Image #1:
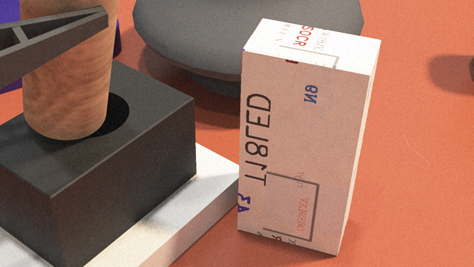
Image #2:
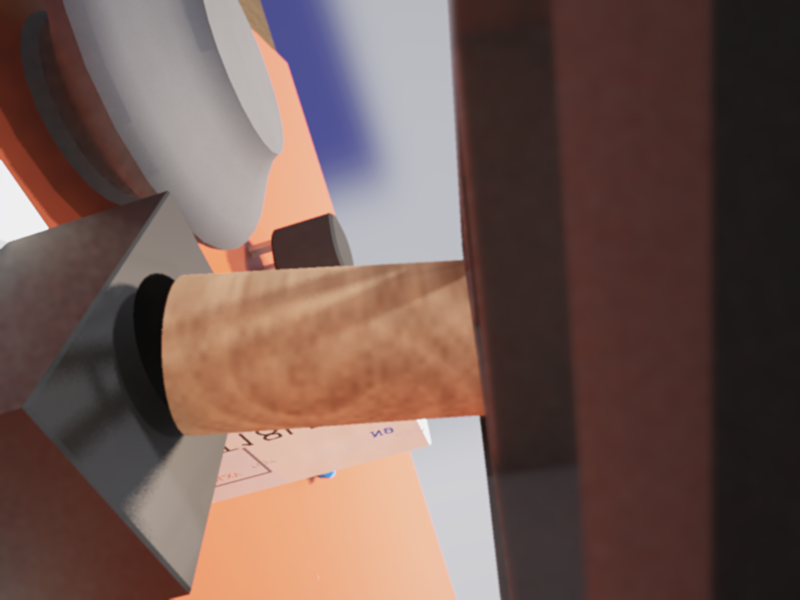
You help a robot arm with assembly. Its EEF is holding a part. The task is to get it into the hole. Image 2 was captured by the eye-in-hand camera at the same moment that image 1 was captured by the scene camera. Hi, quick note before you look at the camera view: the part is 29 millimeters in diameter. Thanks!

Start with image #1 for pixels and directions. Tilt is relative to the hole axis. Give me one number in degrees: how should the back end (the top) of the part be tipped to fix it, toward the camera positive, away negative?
-12°
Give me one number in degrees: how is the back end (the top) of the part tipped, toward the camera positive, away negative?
+12°
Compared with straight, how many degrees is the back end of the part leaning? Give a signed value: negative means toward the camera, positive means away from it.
-12°
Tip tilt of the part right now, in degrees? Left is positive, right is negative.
+9°
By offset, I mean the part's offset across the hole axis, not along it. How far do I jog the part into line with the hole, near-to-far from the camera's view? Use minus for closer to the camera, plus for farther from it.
+3.0 mm
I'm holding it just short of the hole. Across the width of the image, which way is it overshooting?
To the left.
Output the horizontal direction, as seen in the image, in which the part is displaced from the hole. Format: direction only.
left
